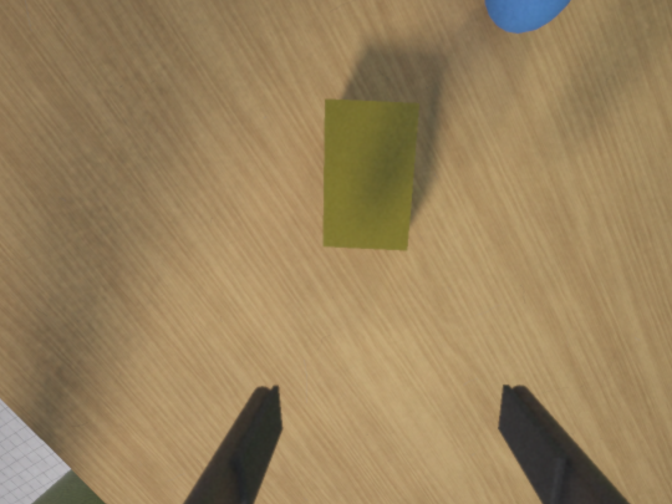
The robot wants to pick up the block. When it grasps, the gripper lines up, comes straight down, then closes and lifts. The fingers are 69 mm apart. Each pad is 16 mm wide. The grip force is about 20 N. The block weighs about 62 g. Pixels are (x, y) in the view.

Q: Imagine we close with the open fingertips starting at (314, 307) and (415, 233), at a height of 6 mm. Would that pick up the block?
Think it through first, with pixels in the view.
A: Way in: clear.
The fingers overlap it by 23 mm from their tips.
They only catch its edge, so the first finger pushes it aside.
Answer: No.
